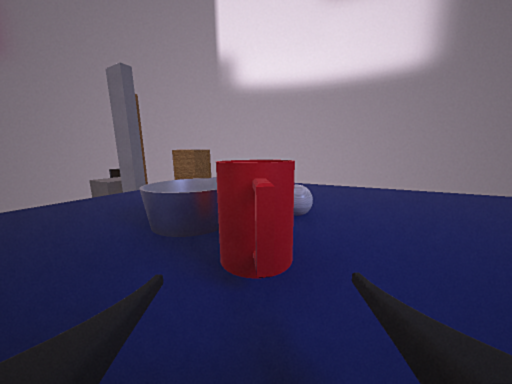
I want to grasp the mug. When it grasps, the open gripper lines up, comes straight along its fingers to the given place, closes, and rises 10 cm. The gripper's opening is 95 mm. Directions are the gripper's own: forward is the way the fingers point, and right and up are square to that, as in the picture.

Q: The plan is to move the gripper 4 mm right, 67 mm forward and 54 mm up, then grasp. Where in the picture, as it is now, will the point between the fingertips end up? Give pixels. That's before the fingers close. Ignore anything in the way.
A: (261, 163)

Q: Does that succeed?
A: No.
